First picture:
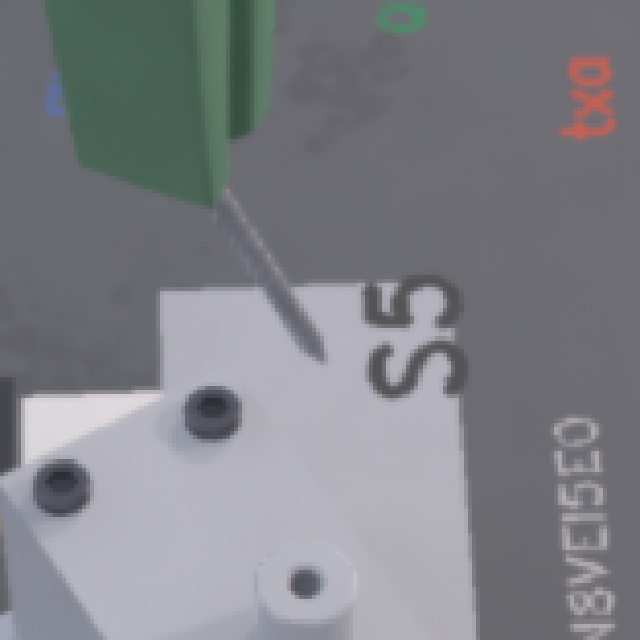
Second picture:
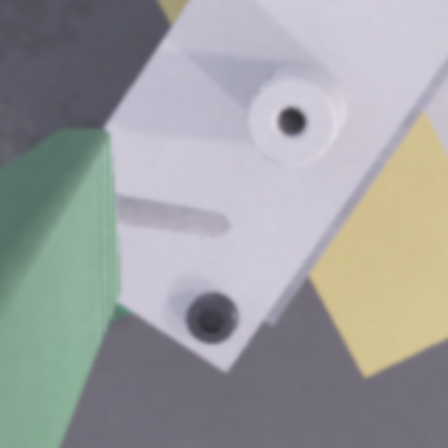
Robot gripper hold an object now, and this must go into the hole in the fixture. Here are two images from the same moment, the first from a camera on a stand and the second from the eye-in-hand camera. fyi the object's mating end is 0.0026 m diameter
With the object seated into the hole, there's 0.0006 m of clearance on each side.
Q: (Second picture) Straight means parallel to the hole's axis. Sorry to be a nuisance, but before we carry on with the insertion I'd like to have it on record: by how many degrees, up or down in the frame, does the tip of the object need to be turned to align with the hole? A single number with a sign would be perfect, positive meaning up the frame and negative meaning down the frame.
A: +18°
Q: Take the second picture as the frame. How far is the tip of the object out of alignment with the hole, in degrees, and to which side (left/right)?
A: 9 degrees, right
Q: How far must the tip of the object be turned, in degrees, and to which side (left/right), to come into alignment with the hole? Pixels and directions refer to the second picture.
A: 9 degrees, left
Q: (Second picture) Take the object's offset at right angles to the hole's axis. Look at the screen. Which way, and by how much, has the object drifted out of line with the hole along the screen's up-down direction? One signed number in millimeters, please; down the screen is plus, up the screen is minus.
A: +2.4 mm
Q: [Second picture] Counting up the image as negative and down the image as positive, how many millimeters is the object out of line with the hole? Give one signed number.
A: +2.4 mm
